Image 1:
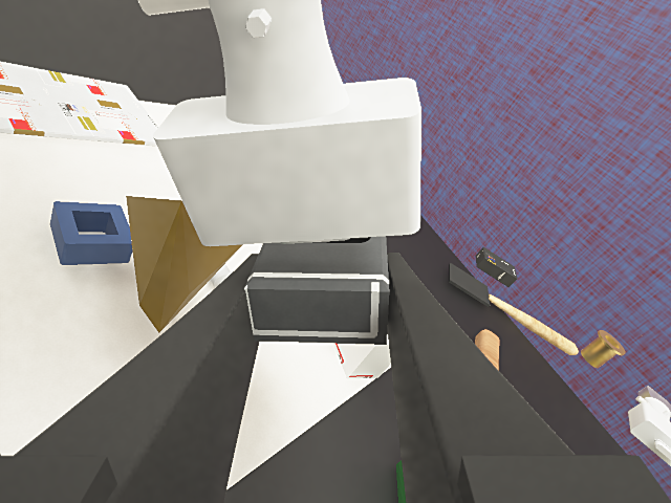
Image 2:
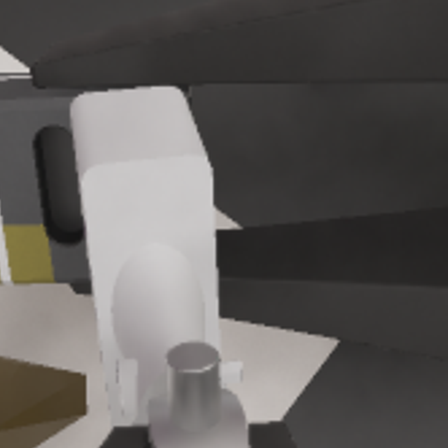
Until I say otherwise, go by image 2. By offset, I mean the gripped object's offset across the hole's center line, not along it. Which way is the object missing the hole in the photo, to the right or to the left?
It's missing it to the right.
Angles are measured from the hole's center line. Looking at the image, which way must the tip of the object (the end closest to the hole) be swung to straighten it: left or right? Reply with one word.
right
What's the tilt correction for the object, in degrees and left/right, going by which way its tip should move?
11° right
